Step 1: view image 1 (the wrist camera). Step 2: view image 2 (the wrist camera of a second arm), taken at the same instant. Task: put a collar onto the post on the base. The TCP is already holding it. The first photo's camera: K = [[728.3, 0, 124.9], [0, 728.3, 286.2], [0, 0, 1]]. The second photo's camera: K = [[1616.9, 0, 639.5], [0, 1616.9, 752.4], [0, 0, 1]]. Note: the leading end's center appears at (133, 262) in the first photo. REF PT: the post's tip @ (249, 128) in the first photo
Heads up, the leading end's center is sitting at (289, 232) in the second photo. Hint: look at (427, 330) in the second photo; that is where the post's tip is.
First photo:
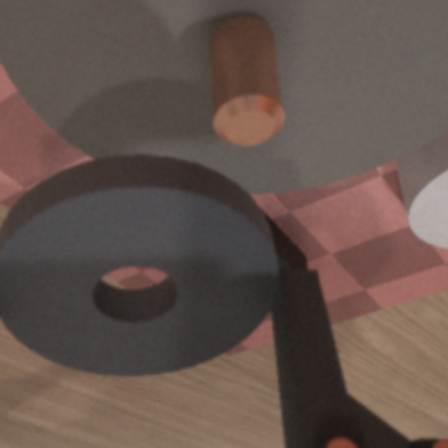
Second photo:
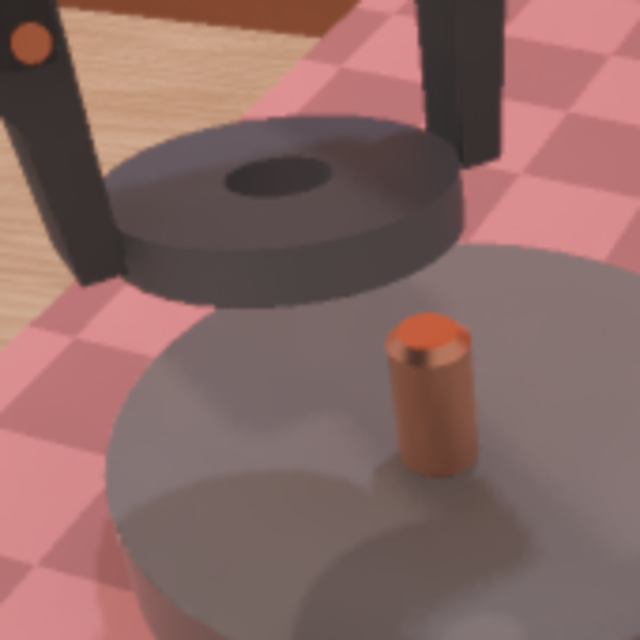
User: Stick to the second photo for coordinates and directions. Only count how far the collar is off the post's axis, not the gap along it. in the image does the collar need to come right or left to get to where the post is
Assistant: right

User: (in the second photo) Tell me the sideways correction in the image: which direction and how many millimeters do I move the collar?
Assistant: Right, 18.5 mm

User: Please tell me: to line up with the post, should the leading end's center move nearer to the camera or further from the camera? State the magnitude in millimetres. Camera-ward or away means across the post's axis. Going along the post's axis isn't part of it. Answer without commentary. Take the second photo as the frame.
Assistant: 13.5 mm further

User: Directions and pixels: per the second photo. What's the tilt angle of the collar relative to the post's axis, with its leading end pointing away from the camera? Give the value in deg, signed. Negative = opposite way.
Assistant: -10

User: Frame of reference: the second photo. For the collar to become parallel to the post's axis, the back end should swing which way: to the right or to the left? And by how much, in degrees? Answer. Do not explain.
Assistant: 1 degree right
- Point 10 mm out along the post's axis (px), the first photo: (253, 168)
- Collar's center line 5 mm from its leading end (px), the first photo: (134, 282)
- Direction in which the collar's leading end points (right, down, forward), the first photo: [-0.03, -0.75, 0.66]
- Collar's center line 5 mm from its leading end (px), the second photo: (282, 197)
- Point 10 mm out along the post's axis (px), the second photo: (422, 276)
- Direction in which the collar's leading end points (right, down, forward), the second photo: [0.03, 0.76, 0.64]
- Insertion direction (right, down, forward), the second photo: [-0.02, 0.65, 0.76]
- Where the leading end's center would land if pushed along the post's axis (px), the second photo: (315, 393)
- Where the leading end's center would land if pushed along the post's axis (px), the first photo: (135, 147)
